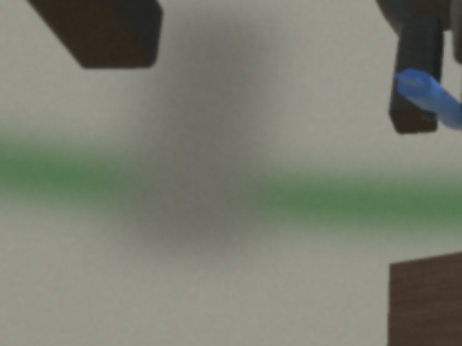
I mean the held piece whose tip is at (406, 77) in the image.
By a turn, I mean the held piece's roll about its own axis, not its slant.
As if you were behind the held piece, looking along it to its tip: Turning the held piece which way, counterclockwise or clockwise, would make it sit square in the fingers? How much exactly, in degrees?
18 degrees clockwise
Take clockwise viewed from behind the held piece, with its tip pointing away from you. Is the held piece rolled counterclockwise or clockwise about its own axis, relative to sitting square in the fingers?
Counterclockwise
